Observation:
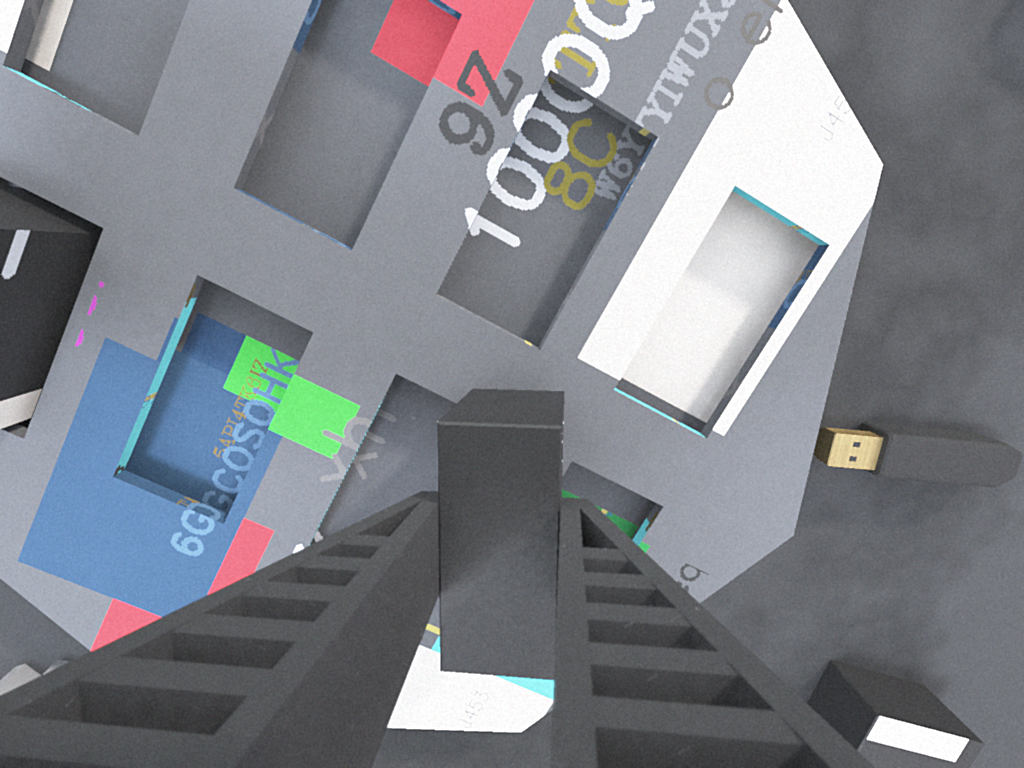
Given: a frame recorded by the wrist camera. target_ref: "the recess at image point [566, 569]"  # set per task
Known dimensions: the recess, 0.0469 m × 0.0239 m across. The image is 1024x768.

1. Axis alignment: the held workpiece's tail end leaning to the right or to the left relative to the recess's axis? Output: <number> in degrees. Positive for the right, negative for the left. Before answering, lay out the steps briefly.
Leading end at [517, 486]
30 mm back along its center line: [499, 551]
If it were straight, that would be at [529, 565]
The difference has a component of 26.4 px to the left
At about 6.31 px/mm, that's 26.4 / 6.31 = 4.2 mm
Its tail end leans asin(4.2 / 30) = 8° that way, so its leading end points to the right
Answer: -8

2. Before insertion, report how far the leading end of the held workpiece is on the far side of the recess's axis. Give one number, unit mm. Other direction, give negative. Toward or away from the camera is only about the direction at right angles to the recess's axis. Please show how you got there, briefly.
Leading end at [517, 486], recess at [566, 569]
Gap along the axis ≈ 3.2 mm
Pushed straight in, it lands at [516, 480]
Its miss has a component of 97.3 px nearer to the camera
Scale that way ≈ 4.06 px/mm
Offset = 97.3 / 4.06 = 24.0 mm
Answer: -24.0

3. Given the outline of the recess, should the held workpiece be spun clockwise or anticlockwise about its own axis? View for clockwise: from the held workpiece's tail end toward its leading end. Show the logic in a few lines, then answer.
Across its leading end, its midline runs from [472, 484] to [562, 488]
Matched to the recess, that would run from [478, 465] to [556, 508]
So it's rolled about 28° anticlockwise
Answer: Clockwise

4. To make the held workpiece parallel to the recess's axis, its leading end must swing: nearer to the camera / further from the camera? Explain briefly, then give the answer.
Leading end at [517, 486]
30 mm back along its center line: [499, 551]
If it were straight, that would be at [529, 565]
The difference has a component of 18.7 px nearer to the camera
At about 5.65 px/mm, that's 18.7 / 5.65 = 3.3 mm
Its tail end leans asin(3.3 / 30) = 6° that way, so its leading end points further from the camera
Answer: Nearer

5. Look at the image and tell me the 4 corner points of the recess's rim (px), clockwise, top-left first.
[572, 460], [663, 506], [561, 667], [472, 629]

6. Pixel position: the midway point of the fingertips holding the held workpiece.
[503, 535]

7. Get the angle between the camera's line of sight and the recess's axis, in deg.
33°

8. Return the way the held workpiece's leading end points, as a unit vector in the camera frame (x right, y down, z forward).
[0.10, -0.15, 0.98]
